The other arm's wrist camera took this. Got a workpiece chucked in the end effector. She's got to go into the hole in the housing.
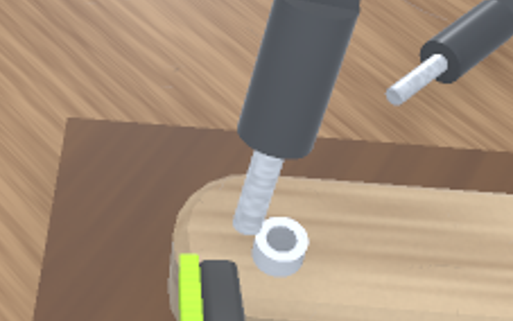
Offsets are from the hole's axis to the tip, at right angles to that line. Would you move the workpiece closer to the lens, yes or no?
No

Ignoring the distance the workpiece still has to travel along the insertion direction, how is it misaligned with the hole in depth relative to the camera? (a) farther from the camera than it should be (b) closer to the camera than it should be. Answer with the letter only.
b

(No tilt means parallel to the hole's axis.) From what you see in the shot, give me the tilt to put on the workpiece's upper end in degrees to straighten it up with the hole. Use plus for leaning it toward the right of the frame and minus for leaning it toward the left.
-4°

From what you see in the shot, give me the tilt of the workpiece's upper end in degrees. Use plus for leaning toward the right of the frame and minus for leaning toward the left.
4°

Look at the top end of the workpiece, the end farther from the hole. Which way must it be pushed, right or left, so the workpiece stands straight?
Left

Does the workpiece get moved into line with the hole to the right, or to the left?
right

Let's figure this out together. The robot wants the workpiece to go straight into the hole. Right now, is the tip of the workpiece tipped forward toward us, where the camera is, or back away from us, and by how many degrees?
Forward toward us, 20 degrees.

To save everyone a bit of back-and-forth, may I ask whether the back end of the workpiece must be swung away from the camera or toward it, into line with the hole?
Toward

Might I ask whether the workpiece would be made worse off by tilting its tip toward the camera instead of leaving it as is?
Yes
